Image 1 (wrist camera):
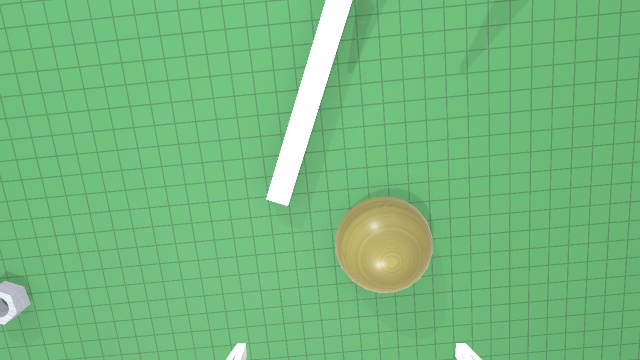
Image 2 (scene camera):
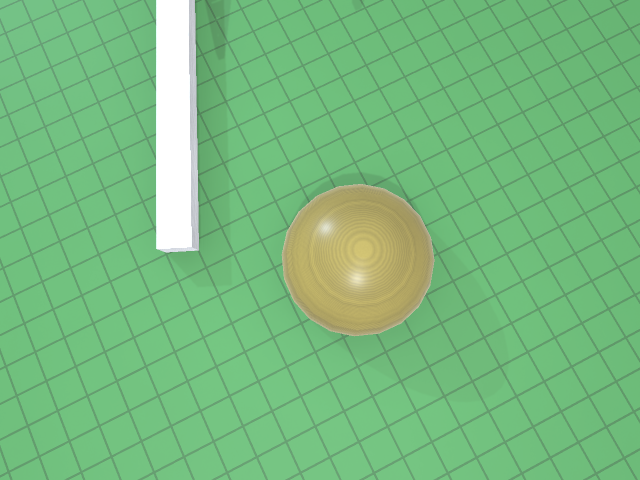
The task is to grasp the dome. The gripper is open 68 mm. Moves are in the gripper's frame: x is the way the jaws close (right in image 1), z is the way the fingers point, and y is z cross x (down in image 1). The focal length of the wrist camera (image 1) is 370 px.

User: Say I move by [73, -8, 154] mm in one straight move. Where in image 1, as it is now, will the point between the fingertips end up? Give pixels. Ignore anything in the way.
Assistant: [433, 204]

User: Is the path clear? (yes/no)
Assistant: no

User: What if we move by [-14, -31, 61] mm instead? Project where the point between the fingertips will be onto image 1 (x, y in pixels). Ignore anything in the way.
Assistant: [310, 207]

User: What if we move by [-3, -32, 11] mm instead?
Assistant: [340, 243]

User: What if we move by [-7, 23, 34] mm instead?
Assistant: [328, 348]
